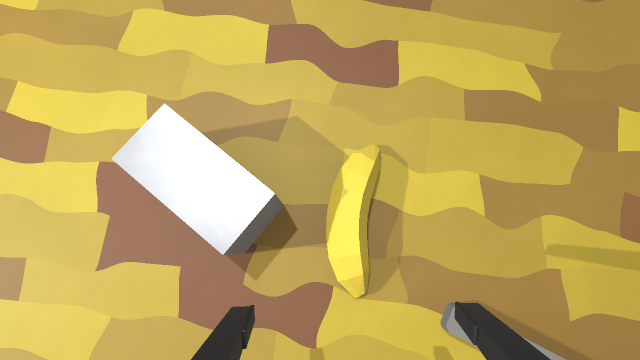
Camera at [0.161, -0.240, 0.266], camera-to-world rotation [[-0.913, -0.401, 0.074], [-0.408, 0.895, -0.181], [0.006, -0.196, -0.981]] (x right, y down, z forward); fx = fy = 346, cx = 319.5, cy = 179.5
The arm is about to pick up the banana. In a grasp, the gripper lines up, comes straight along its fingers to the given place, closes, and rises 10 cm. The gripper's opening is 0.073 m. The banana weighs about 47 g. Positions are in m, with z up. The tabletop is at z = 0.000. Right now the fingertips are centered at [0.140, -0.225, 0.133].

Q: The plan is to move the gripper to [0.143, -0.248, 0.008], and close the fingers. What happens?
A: It's held firmly, and lifts cleanly.

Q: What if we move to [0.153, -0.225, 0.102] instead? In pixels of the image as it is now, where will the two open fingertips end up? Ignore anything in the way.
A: [241, 289] and [402, 286]

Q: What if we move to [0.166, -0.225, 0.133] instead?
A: [190, 282] and [387, 279]

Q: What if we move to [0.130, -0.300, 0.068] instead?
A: [346, 176] and [470, 175]
